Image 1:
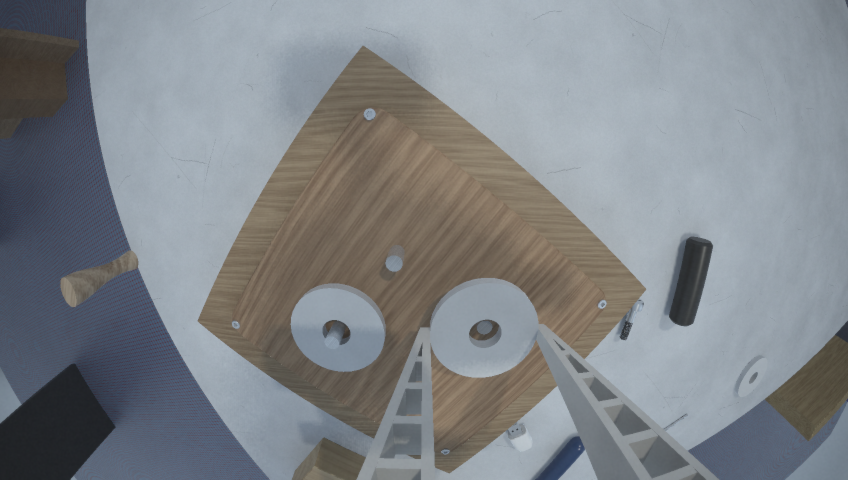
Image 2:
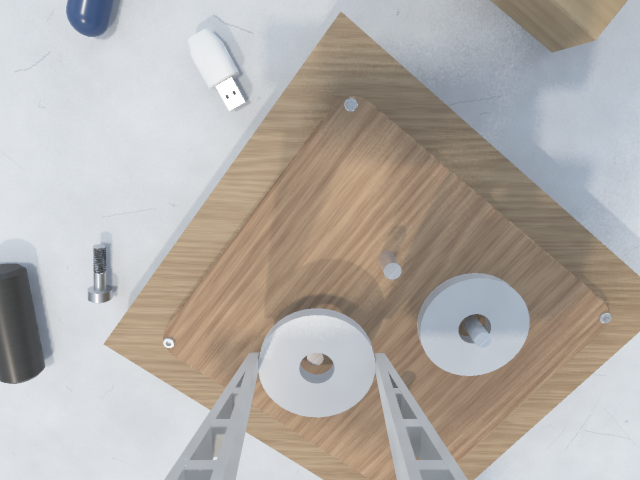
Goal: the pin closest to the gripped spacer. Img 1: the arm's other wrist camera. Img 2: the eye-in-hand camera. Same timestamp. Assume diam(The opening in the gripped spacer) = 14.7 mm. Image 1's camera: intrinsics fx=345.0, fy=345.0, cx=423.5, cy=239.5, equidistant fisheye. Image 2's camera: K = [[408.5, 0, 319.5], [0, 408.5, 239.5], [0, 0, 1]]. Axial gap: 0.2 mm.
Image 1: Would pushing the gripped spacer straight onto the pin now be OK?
Yes. It's lined up and straight, so guide it straight on.
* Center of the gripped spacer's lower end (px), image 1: [483, 327]
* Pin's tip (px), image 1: [484, 327]
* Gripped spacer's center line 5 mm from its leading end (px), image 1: [484, 332]
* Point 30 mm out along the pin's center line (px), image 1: [496, 365]
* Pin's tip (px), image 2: [315, 358]
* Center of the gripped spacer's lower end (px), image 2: [316, 359]
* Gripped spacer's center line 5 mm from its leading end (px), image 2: [316, 366]
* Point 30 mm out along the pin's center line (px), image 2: [314, 405]
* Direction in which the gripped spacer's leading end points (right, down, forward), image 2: [-0.01, -0.29, 0.96]
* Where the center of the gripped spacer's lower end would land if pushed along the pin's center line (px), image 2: [316, 359]
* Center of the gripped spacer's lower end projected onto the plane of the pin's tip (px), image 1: [483, 326]
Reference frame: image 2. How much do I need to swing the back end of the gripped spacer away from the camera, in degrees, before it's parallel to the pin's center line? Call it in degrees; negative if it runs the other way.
0
